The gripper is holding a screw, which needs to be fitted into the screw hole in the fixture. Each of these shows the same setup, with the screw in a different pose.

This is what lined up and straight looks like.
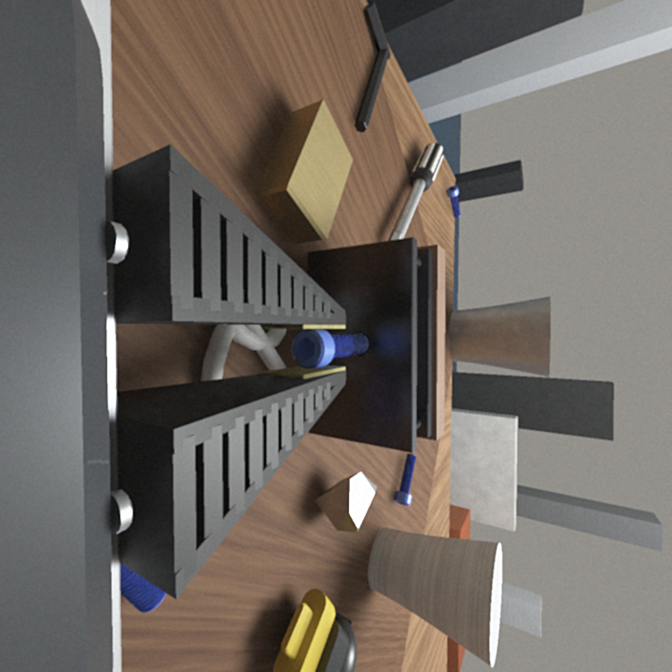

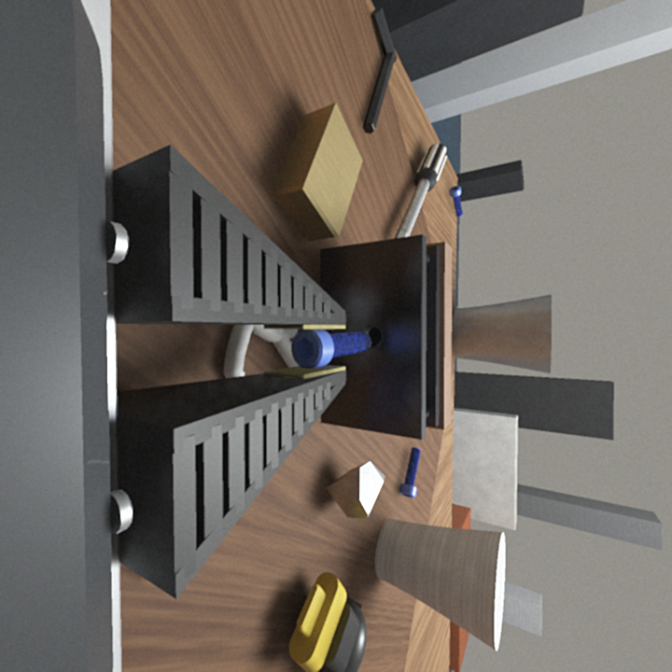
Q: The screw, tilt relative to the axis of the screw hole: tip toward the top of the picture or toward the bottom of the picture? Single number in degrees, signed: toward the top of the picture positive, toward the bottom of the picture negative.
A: 1
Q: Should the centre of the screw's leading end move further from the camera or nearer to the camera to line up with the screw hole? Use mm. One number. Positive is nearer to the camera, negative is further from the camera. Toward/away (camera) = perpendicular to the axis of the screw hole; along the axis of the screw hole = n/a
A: 0
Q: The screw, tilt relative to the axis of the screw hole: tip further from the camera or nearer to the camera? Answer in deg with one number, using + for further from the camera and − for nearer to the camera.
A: -2
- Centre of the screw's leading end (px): (362, 341)
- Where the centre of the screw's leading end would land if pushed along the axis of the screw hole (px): (371, 340)

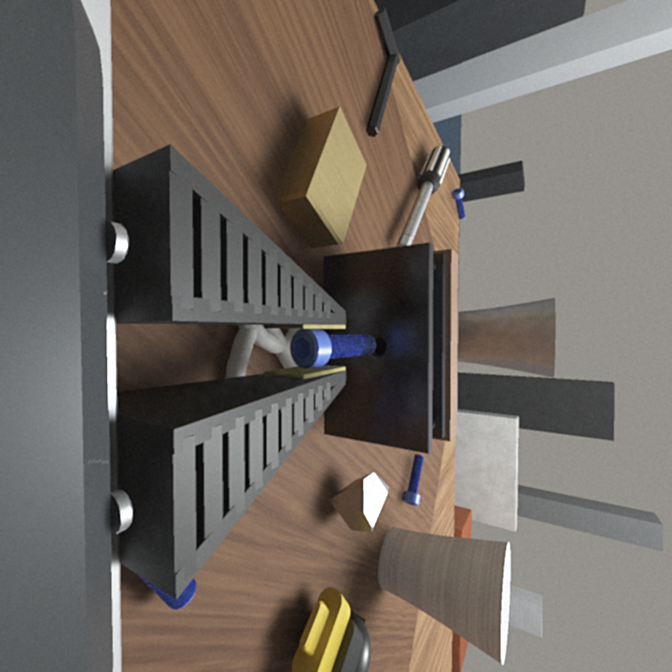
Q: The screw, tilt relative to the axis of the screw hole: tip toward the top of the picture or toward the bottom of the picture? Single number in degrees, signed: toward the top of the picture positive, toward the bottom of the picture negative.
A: -1
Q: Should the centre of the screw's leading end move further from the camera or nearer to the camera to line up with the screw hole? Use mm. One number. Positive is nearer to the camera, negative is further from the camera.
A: 1
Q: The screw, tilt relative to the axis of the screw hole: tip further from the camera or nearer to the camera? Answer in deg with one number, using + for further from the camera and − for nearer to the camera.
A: -8
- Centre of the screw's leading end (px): (367, 344)
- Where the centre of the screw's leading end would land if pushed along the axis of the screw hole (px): (374, 344)

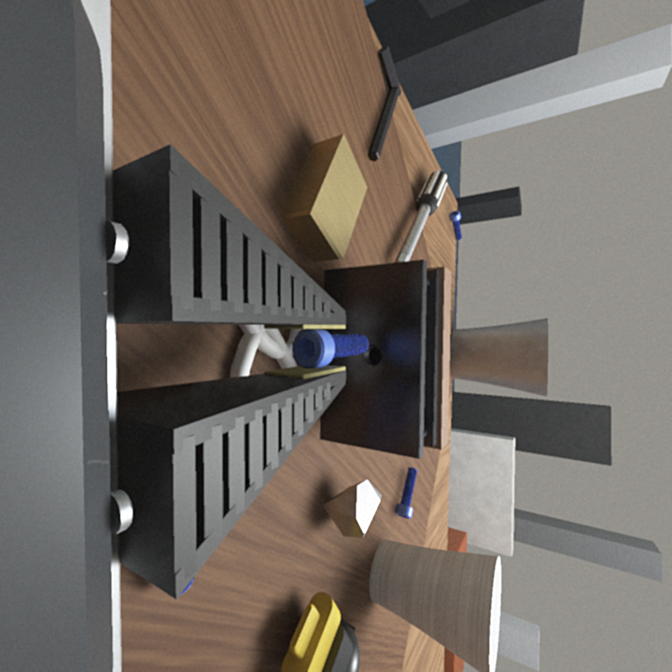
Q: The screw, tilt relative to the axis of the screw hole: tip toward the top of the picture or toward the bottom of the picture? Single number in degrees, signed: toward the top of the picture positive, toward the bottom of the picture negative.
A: 3
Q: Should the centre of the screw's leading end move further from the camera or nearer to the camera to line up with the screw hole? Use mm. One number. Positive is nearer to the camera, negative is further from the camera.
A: 0
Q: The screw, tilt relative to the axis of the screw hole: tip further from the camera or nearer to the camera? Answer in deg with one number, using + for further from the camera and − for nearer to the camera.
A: 0
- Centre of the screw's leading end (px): (360, 343)
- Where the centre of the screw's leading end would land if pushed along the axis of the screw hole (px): (372, 344)

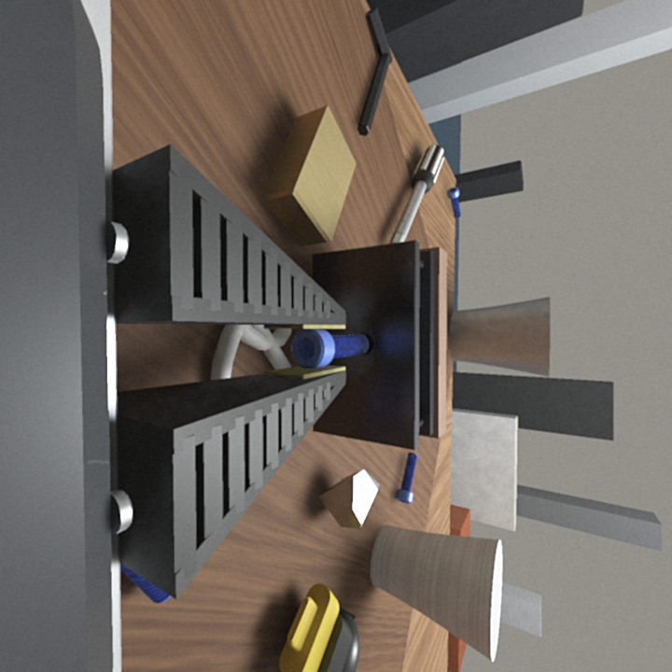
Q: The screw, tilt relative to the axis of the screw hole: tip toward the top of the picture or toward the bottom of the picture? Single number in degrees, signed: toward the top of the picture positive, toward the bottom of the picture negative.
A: 0
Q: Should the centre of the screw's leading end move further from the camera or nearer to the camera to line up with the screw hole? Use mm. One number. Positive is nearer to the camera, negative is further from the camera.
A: 0
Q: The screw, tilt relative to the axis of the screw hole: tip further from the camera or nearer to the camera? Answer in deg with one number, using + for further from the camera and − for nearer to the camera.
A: 0
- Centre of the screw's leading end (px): (360, 344)
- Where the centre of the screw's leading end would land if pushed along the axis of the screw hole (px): (364, 344)
